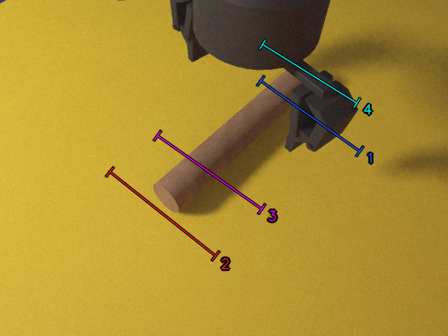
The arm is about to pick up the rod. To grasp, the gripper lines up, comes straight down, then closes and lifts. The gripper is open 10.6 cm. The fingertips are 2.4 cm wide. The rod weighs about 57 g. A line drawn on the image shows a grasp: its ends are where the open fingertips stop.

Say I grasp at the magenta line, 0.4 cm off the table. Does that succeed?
Yes.
